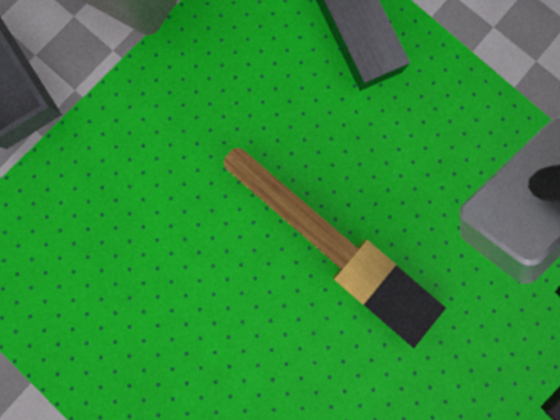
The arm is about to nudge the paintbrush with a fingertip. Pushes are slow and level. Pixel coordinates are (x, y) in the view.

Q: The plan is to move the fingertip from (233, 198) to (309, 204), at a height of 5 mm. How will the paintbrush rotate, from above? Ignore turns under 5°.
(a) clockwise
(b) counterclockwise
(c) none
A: a
